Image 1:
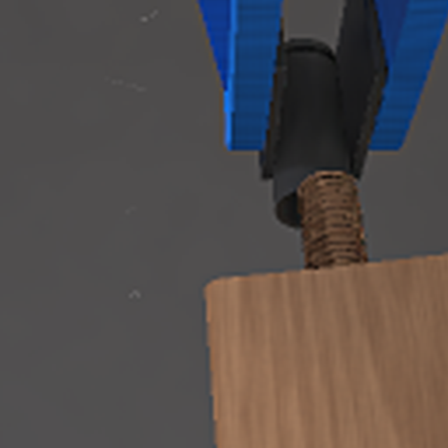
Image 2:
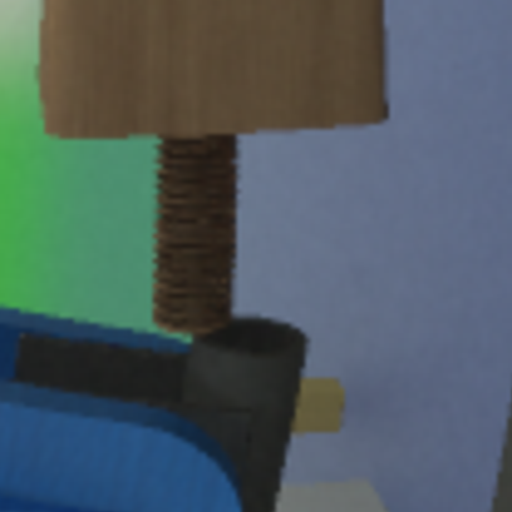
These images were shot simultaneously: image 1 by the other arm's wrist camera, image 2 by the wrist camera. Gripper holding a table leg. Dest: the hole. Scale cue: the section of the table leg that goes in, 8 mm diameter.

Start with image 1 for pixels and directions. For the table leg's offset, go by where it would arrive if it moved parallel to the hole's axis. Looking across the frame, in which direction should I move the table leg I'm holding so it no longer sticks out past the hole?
To the left.

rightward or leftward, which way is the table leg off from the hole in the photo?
rightward

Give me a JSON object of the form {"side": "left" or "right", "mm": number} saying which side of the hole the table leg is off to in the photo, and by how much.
{"side": "right", "mm": 2}

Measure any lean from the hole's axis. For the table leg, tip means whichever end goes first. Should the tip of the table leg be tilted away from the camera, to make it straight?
No

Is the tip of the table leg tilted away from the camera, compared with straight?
Yes

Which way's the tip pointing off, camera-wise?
Away from the camera.

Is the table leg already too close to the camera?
Yes
